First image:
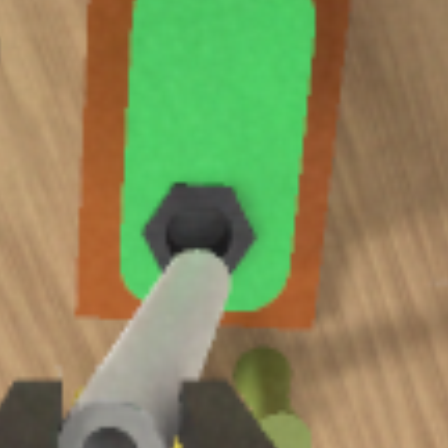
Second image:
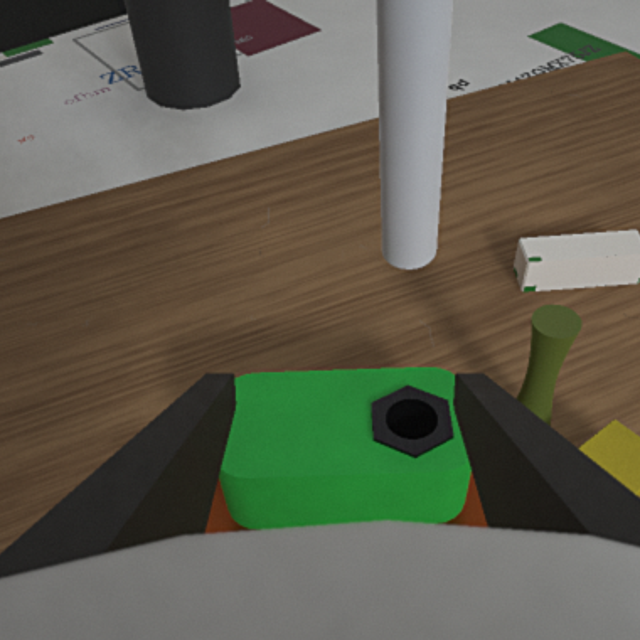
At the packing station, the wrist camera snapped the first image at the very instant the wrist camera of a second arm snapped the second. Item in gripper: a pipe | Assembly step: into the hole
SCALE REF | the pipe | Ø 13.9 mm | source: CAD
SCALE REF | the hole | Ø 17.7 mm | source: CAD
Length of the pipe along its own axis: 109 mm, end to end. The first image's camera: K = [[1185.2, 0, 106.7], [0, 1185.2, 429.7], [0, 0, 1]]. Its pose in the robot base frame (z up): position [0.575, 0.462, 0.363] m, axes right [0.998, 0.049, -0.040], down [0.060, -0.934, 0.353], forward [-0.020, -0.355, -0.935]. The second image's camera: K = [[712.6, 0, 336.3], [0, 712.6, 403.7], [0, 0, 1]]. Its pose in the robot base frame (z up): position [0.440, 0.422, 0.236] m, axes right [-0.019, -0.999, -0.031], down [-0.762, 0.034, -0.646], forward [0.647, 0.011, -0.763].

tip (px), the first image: (197, 283)
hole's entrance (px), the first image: (198, 235)
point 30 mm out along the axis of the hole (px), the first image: (202, 260)
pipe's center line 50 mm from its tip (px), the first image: (168, 339)
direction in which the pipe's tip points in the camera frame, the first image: [0.17, -0.30, 0.94]
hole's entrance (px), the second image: (411, 418)
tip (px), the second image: (409, 249)
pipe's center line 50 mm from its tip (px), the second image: (413, 64)
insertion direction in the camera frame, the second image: [0.03, 0.65, 0.76]
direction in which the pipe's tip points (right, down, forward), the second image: [0.07, 0.54, 0.84]
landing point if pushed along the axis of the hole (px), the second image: (398, 426)
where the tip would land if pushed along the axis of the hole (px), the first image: (188, 218)
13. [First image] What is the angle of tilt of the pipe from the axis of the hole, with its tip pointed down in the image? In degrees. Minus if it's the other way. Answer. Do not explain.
3
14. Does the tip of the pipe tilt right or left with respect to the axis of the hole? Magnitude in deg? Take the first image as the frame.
right, 7 deg
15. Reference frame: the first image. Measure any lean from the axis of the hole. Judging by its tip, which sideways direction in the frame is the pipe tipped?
Right
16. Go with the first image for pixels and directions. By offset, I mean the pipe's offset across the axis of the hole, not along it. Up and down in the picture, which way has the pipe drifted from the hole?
Up
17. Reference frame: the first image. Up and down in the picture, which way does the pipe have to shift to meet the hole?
Down
